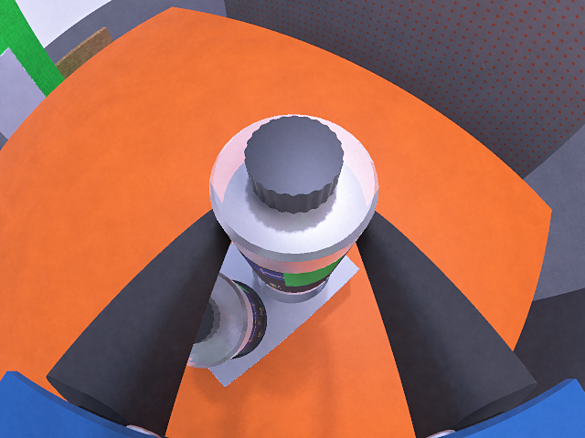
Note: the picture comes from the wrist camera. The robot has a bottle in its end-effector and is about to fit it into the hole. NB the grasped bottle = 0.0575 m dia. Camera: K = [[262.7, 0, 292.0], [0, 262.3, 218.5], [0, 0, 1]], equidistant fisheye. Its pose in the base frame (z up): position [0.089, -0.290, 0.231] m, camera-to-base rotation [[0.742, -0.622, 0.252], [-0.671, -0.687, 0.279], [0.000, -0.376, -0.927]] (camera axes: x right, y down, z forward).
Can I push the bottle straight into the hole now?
Yes. It's lined up and straight, so slide it straight in.

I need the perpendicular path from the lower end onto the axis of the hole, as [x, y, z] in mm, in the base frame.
[-1.0, 1.1, 0.0]

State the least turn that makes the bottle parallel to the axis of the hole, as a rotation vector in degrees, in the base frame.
[0, 0, 0]

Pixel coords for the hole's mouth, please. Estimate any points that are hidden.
(291, 263)

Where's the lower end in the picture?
(293, 254)

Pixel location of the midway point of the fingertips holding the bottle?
(293, 213)

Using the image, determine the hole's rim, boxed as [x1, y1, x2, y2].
[251, 225, 331, 303]

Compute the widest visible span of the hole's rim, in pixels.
80

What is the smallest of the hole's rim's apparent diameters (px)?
77

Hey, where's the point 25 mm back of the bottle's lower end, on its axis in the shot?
(293, 243)

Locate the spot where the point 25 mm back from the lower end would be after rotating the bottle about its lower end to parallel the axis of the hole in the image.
(293, 243)

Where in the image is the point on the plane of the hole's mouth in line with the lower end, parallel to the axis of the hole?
(293, 263)

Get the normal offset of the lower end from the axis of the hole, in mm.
1
